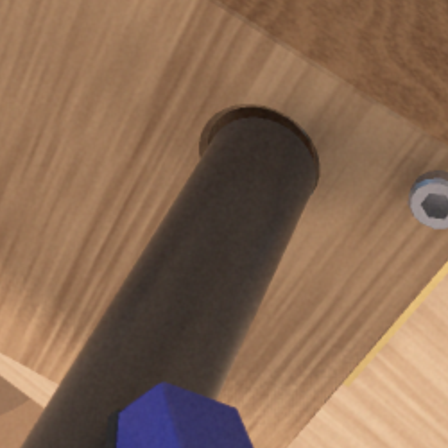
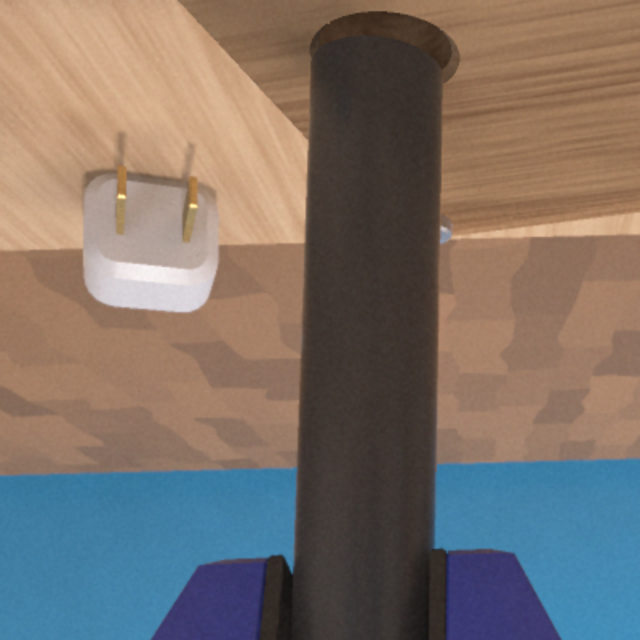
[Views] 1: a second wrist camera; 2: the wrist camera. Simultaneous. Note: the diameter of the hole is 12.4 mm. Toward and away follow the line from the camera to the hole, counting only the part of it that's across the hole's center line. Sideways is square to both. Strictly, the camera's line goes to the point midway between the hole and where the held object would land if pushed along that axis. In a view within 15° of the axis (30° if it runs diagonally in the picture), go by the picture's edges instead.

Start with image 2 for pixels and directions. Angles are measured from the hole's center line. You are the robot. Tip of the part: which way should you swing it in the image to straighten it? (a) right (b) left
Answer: b

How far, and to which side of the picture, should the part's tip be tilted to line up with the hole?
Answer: 2° to the left

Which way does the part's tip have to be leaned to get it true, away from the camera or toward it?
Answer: Away

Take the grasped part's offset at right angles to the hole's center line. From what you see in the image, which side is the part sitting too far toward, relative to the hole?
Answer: The left

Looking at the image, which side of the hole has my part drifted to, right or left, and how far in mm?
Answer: Left, 0.8 mm
